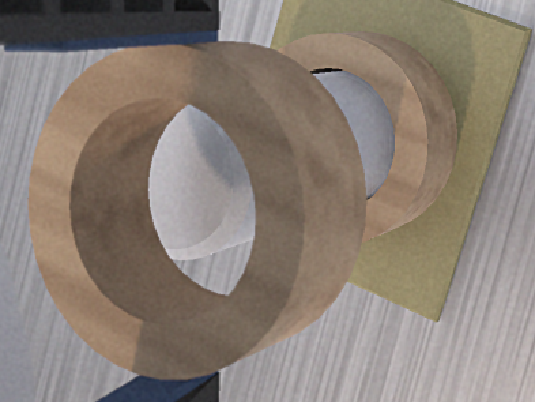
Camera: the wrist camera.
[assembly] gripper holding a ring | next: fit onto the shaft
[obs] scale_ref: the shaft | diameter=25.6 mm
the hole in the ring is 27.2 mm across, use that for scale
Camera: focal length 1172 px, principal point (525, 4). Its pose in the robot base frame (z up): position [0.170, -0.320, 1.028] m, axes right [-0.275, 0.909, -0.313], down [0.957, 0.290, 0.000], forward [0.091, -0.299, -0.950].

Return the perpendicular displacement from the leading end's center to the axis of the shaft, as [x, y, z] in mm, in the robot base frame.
[6.2, -18.3, 0.0]

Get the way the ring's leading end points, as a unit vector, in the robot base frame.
[0.00, 0.05, -1.00]

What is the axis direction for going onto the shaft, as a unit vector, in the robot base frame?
[0.00, 0.00, -1.00]

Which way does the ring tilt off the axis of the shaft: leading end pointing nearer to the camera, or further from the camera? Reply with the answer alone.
nearer

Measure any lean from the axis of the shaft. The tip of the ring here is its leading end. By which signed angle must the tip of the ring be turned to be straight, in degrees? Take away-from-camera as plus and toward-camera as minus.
+2°

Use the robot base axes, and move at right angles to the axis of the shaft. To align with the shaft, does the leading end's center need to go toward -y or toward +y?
-y

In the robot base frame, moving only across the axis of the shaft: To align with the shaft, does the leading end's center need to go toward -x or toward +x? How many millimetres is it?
+x, 6 mm

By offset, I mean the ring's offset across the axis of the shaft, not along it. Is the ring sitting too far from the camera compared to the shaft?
No
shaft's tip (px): (170, 176)
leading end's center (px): (232, 193)
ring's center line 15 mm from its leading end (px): (159, 210)
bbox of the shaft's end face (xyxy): [109, 104, 233, 249]
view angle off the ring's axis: 36 degrees
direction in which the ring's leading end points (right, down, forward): [0.35, 0.01, 0.93]
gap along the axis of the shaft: 14 mm
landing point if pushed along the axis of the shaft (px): (285, 178)
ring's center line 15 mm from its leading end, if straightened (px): (164, 212)
